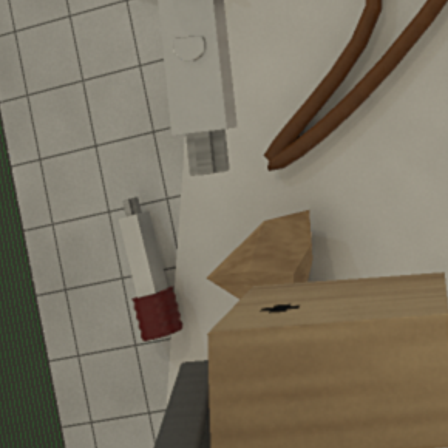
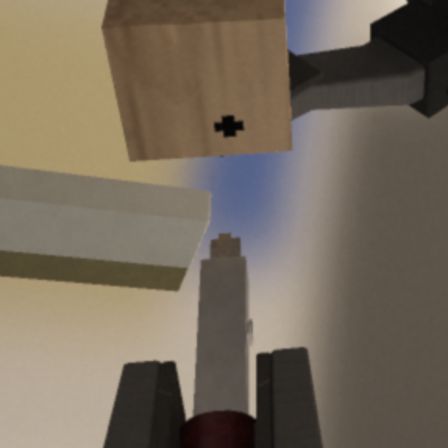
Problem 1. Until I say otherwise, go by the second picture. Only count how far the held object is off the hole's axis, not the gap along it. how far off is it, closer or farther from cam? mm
farther, 8.7 mm
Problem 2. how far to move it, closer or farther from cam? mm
closer, 8.7 mm
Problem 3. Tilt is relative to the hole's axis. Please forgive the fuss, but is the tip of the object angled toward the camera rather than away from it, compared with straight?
Yes
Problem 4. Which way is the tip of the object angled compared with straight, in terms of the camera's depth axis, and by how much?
Toward the camera, 4°
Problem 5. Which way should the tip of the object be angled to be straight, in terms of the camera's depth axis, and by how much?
Away from the camera, 4°
